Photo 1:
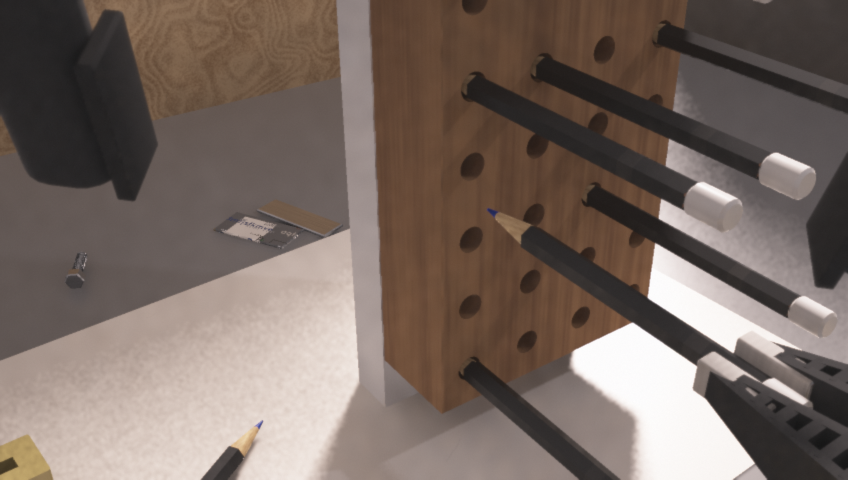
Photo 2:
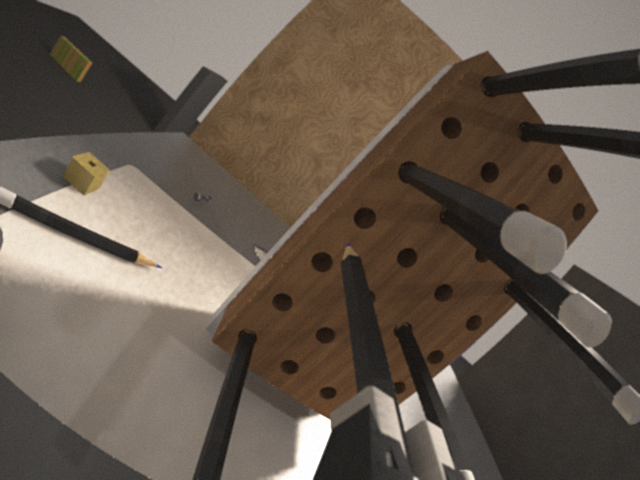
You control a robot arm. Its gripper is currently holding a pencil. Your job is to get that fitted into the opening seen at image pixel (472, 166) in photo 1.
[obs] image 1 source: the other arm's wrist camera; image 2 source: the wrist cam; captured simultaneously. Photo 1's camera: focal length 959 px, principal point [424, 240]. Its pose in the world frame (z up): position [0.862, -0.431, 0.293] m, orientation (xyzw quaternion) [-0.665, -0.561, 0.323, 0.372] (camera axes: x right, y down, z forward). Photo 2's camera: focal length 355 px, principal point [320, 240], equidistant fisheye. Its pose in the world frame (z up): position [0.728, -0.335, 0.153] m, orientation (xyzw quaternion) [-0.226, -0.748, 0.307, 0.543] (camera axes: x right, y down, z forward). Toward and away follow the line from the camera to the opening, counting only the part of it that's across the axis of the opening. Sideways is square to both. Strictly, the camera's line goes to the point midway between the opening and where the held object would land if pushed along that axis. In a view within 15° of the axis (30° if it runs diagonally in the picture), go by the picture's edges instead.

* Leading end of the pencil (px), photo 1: [487, 209]
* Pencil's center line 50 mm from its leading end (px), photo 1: [585, 273]
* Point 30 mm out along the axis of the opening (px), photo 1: [525, 199]
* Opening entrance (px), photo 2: [364, 218]
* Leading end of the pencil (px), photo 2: [347, 244]
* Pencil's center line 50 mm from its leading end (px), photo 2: [358, 297]
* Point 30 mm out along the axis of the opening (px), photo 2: [374, 236]
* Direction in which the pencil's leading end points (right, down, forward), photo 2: [0.00, -0.35, 0.94]
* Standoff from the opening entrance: 9.1 mm
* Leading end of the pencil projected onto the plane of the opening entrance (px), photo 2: [346, 238]
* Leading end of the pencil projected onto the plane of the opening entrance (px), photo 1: [472, 199]
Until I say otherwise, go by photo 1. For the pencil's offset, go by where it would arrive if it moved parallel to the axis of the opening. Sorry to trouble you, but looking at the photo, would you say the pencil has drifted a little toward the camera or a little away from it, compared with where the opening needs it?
away
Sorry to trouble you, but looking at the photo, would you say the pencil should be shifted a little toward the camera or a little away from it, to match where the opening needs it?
toward
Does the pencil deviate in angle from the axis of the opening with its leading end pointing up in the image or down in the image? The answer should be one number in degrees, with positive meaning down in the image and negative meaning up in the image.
-1
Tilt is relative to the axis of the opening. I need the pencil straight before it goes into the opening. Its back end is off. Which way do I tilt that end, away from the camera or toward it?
Toward the camera.
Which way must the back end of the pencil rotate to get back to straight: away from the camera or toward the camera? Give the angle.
Toward the camera, 2°
